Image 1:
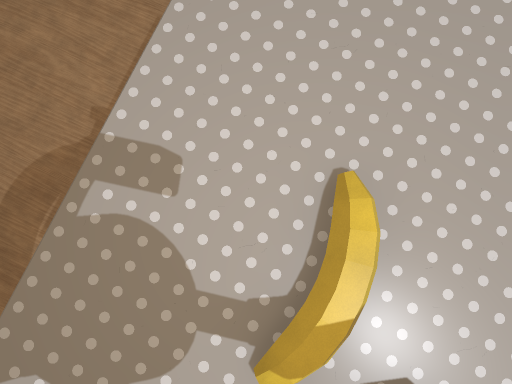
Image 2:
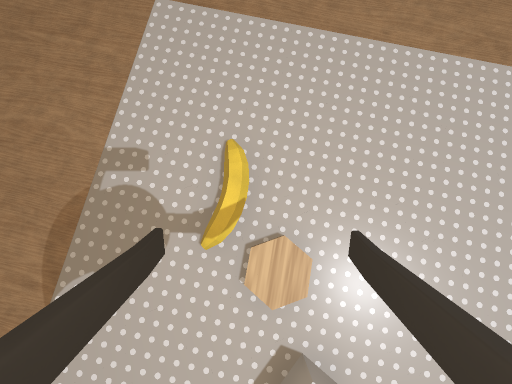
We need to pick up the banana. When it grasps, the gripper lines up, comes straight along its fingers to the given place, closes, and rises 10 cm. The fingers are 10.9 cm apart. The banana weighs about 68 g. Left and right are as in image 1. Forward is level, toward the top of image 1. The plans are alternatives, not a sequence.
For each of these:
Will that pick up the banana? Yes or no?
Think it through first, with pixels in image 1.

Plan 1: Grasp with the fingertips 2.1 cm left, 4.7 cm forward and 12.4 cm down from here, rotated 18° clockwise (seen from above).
Open fingertips: [256, 261] and [438, 373]
Their height above the table: 3.5 cm
Way in: clear.
Between the pads: nothing. They close 0.4 cm short of it.
Answer: No

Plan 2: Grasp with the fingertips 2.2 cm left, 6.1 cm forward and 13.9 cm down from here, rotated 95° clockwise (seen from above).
Open fingertips: [306, 378] and [360, 194]
Their height above the table: 2.0 cm
Way in: a finger hits the banana at [289, 375].
Answer: No

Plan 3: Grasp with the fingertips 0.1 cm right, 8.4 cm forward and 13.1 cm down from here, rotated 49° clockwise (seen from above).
Open fingertips: [330, 159] and [428, 334]
Their height above the table: 2.8 cm
Way in: clear.
The fingers overlap it by 0.4 cm from their tips.
They meet a corner or a slope.
That's too steep for friction to hold.
Answer: No
